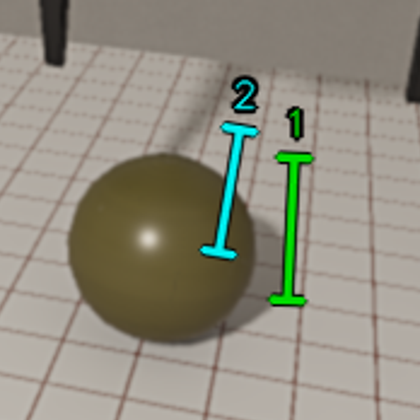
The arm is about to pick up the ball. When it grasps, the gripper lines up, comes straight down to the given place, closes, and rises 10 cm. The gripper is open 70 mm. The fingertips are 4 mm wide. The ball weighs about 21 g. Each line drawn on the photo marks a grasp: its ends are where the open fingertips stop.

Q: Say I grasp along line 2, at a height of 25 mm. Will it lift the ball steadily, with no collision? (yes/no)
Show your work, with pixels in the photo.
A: Open fingertips: [218, 252] and [239, 129]
Way in: a finger hits the ball at [214, 206].
Answer: no
